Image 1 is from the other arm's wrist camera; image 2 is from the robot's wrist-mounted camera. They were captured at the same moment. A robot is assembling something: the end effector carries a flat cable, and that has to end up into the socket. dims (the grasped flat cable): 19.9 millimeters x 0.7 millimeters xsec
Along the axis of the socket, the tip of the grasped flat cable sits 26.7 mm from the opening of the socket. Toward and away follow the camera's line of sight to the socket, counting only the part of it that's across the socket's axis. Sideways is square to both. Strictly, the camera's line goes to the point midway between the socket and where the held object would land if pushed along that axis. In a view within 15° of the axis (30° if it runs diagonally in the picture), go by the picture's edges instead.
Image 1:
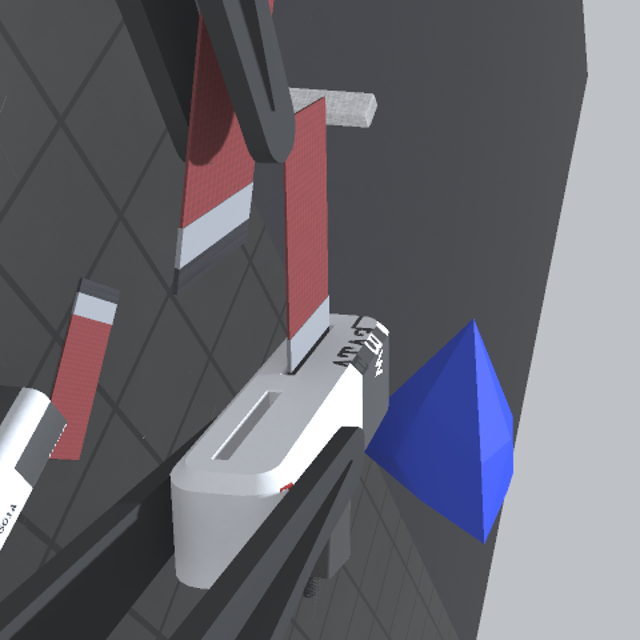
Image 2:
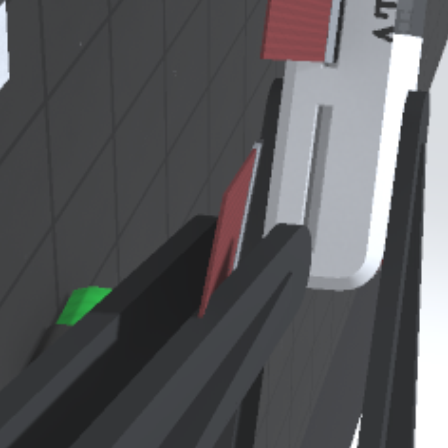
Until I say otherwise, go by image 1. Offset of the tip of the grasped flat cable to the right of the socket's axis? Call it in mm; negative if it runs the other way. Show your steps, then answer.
Tip at [211, 266], socket at [249, 422]
Gap along the axis ≈ 26.7 mm
Pushed straight in, it lands at [218, 431]
Its miss has a component of 31.1 px left
Scale that way ≈ 7.06 px/mm
Offset = 31.1 / 7.06 = 4.4 mm
=> -4.4
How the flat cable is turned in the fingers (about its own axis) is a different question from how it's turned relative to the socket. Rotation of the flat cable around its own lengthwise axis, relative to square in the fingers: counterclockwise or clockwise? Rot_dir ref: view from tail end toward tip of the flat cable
clockwise
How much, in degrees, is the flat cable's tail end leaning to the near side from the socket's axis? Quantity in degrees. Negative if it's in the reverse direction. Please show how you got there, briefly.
If it were straight, the flat cable would be seen about 70° from end-on
It's seen about 63° from end-on
Its tail end leans 70 - 63 = 7° to the near side, so its tip points to the far side
=> 7
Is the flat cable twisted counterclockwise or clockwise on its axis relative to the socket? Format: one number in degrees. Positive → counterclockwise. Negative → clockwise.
-4
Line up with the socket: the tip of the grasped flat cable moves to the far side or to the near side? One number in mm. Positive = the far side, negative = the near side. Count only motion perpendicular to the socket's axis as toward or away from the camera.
1.7
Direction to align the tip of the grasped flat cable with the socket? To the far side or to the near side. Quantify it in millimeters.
far side, 1.7 mm
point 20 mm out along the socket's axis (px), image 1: [245, 301]
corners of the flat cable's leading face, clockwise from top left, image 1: [172, 293], [241, 240], [245, 241], [177, 294]
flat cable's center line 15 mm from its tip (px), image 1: [221, 170]
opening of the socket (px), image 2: [315, 177]
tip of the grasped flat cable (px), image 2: [245, 215]
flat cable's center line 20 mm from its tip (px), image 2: [231, 243]
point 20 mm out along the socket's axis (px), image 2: [285, 187]
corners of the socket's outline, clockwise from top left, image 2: [318, 105], [331, 106], [312, 251], [299, 249]
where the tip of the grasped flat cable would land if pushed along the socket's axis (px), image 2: [289, 198]
